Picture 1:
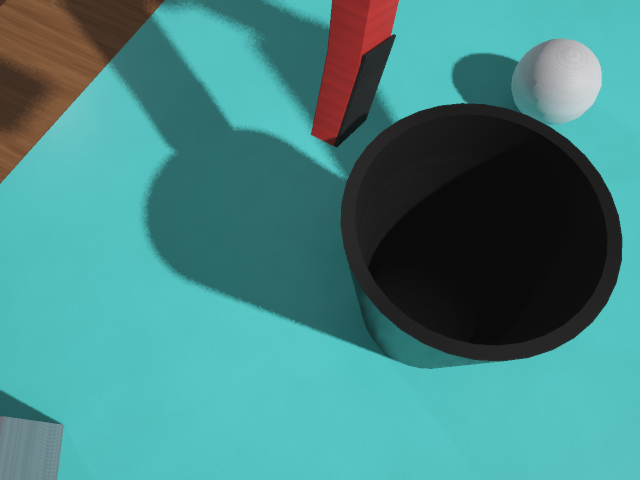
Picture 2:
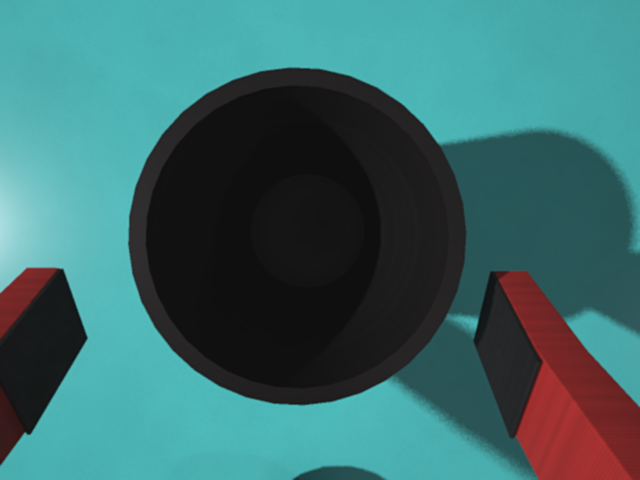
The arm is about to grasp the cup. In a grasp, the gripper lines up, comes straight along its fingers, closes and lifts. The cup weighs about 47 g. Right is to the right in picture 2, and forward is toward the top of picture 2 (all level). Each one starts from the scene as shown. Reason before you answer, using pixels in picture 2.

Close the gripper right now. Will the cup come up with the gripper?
Open fingertips: [76, 304] and [480, 307]
Their height above the table: 58 mm
Way in: clear.
The fingers overlap it by 25 mm from their tips.
Width at the pads: 60 mm
Once gripped, the pads press on it about 15° from head-on.
Weight: about 47 g
Center of mass: [304, 233]
The pads can hold that.
Answer: Yes.

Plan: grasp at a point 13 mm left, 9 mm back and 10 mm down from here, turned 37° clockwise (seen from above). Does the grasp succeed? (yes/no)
Open fingertips: [85, 218] and [380, 442]
Their height above the table: 47 mm
Way in: clear.
The fingers overlap it by 22 mm from their tips.
They meet a corner or a slope.
That's too steep for friction to hold.
Answer: no

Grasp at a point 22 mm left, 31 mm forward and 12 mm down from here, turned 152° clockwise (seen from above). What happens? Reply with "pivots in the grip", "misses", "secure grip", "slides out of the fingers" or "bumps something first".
Open fingertips: [37, 267] and [361, 94]
Their height above the table: 45 mm
Way in: clear.
The fingers overlap it by 32 mm from their tips.
They meet a corner or a slope.
That's too steep for friction to hold.
Answer: slides out of the fingers

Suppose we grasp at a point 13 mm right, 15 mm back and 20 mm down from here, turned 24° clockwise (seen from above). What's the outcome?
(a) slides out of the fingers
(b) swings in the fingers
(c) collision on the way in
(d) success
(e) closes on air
Open fingertips: [175, 274] and [486, 415]
Their height above the table: 38 mm
Way in: clear.
The fingers overlap it by 33 mm from their tips.
They meet a corner or a slope.
That's too steep for friction to hold.
Answer: a

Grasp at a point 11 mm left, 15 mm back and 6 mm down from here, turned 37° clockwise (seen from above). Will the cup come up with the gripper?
Open fingertips: [82, 243] and [387, 474]
Their height above the table: 52 mm
Way in: clear.
The fingers overlap it by 13 mm from their tips.
They meet a corner or a slope.
That's too steep for friction to hold.
Answer: No
